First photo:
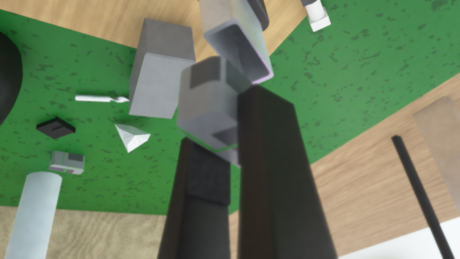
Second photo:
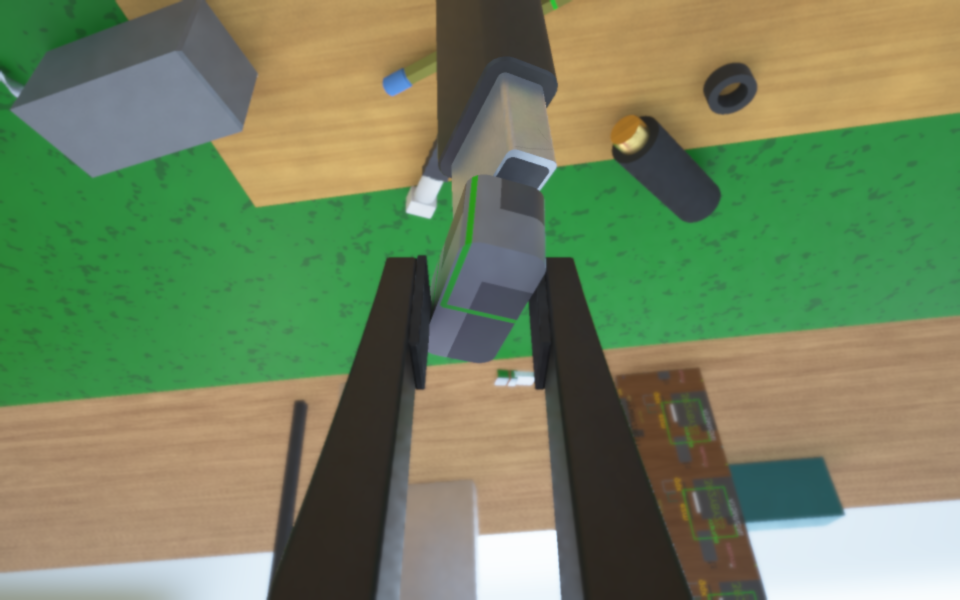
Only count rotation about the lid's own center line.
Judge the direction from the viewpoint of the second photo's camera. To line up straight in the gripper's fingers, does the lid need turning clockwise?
No
